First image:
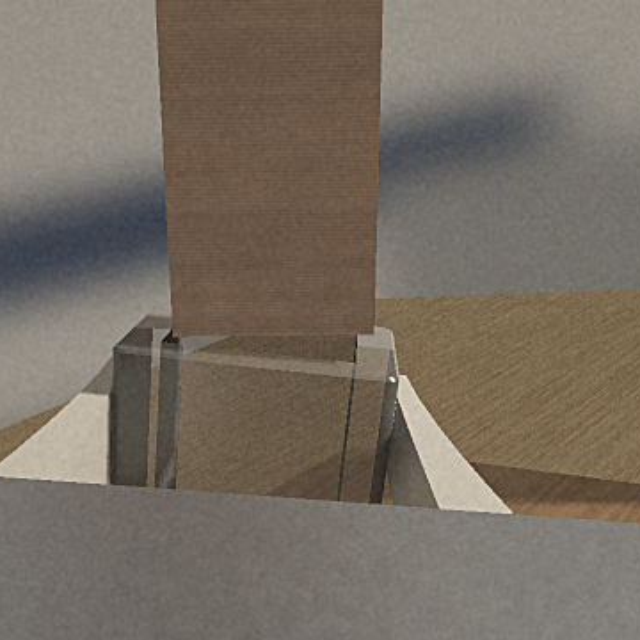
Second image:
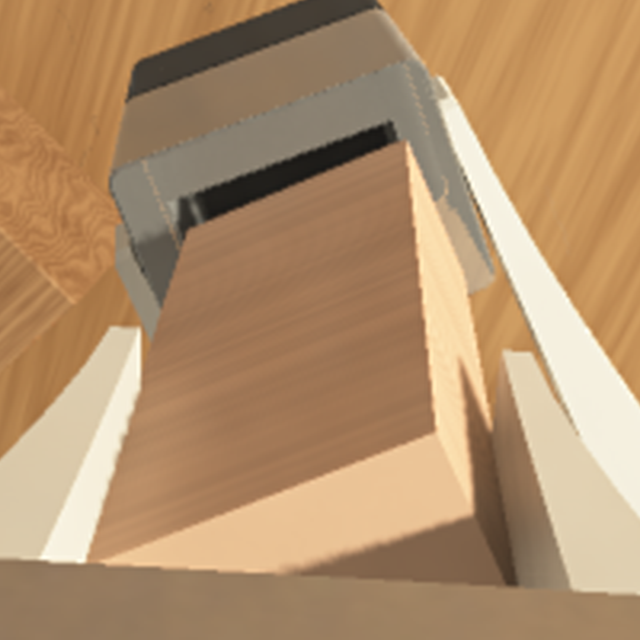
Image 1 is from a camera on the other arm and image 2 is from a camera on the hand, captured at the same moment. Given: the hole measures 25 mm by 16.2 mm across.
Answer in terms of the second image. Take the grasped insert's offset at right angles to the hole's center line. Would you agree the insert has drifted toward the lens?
No
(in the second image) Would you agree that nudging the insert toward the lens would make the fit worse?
No
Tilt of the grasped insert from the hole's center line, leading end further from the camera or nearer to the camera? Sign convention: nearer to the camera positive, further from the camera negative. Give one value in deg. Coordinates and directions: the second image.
0
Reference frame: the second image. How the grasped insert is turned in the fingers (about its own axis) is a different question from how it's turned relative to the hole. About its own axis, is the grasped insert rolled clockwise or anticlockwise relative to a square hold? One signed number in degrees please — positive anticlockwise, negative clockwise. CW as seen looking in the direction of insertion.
+27
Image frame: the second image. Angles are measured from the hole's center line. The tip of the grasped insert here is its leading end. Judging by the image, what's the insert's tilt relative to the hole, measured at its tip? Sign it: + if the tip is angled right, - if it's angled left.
6°
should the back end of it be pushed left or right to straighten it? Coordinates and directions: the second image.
right
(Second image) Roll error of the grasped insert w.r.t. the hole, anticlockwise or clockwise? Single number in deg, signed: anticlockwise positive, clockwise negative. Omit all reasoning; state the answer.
+4
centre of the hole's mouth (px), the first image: (264, 336)
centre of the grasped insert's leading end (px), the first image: (274, 321)
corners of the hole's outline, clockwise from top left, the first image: (184, 314), (357, 332), (356, 363), (160, 342)
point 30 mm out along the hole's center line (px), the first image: (284, 101)
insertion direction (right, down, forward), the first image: [-0.08, 0.94, 0.34]
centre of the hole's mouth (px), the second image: (306, 230)
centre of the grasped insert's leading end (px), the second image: (326, 252)
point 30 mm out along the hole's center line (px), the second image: (327, 324)
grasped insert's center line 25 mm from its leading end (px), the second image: (321, 340)
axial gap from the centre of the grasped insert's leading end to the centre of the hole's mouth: 2.8 mm
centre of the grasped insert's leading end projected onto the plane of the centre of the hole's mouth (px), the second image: (324, 244)
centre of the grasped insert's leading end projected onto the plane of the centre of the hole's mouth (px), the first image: (272, 341)
